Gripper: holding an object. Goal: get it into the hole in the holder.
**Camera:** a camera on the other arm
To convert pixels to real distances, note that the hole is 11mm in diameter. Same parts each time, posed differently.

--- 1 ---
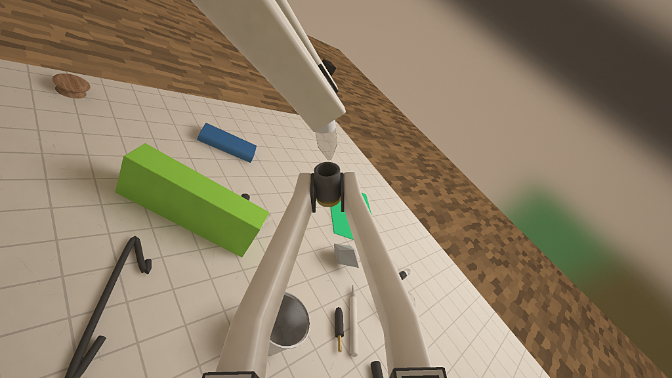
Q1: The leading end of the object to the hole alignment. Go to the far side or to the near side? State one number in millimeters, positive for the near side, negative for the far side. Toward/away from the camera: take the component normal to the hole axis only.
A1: 0

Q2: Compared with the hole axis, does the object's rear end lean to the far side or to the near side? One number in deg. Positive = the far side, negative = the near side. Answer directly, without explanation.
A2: 1

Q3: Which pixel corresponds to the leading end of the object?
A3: [329, 158]

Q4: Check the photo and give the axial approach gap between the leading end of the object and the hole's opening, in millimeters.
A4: 7

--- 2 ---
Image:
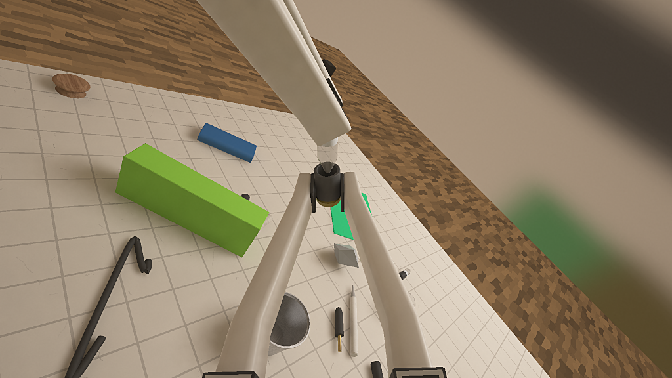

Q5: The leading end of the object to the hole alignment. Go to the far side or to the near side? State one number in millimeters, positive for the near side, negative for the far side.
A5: -4

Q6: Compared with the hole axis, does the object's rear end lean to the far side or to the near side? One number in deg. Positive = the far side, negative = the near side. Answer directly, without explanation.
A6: 2

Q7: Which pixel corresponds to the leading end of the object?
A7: [327, 171]

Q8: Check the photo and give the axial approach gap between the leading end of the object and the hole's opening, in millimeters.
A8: 2

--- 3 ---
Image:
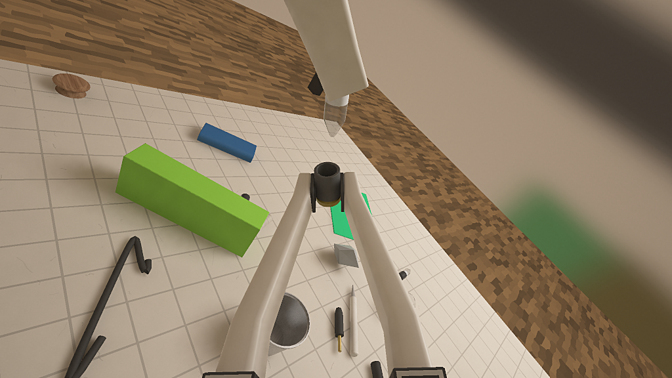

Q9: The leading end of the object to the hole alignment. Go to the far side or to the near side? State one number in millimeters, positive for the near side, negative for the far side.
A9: -2

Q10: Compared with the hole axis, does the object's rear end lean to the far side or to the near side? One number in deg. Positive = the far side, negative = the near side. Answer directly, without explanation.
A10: -1

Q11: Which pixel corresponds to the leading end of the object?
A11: [332, 135]

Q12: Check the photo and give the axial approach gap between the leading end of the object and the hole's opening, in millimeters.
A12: 23

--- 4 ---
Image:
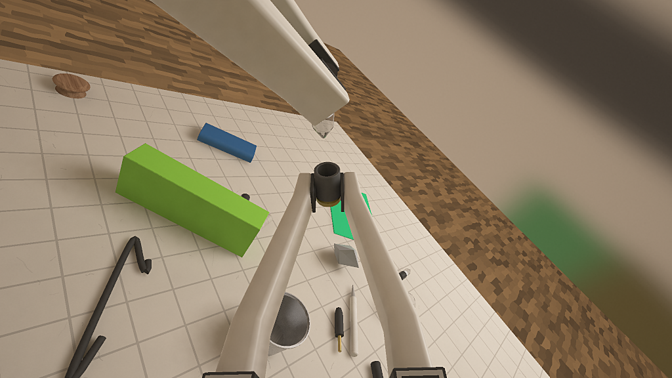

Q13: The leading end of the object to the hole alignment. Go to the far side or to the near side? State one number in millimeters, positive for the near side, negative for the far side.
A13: -2

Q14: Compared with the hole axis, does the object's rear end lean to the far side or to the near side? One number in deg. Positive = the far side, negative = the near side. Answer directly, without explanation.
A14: -20

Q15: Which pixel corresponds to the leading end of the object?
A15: [323, 136]

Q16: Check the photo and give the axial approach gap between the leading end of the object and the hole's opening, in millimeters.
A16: 23

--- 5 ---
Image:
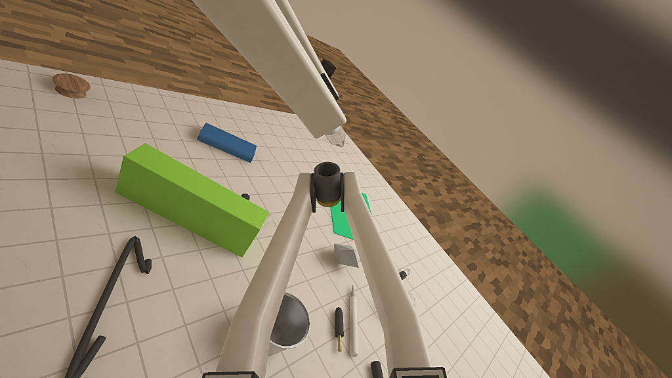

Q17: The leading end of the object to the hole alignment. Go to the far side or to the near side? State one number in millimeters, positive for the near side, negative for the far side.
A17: 18

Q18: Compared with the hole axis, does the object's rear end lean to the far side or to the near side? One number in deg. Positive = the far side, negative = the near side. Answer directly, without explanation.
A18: -21

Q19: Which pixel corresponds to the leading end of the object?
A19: [341, 145]

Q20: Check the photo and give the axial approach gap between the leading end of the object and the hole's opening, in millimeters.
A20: 3

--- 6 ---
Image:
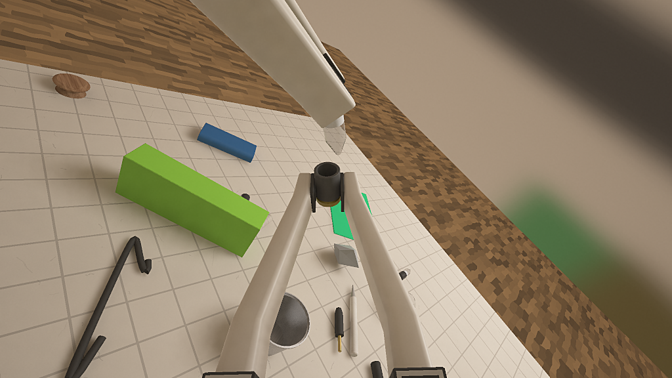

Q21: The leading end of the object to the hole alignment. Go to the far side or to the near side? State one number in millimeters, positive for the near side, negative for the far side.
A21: -4

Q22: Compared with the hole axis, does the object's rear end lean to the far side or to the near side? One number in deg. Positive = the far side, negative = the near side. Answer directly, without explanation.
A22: -2

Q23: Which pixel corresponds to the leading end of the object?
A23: [338, 153]

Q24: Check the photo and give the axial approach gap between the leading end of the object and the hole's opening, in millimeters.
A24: 14

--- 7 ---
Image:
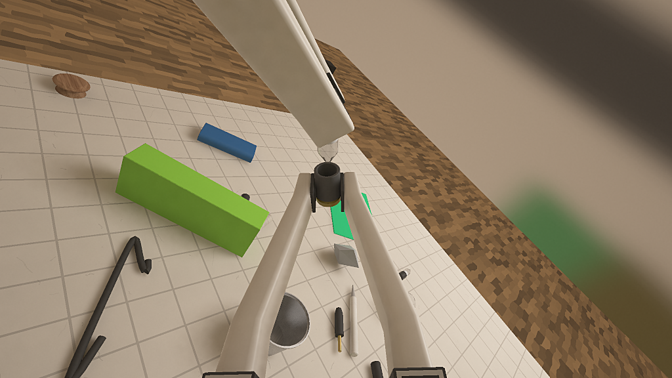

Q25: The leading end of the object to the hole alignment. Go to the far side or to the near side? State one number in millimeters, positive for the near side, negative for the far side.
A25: -4

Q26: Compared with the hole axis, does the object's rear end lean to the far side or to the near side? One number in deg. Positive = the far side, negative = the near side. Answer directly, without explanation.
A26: -14

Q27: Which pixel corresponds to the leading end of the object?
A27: [328, 161]

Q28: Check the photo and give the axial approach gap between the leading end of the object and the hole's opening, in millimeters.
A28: 9

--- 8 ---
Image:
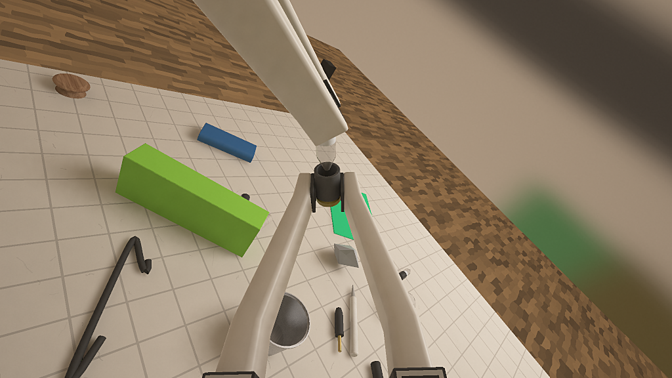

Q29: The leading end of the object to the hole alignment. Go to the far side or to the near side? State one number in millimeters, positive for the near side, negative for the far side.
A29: 0

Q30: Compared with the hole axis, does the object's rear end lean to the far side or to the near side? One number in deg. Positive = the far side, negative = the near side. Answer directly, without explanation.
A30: 0

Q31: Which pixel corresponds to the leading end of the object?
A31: [327, 169]

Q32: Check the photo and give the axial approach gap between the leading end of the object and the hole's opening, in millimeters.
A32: 0
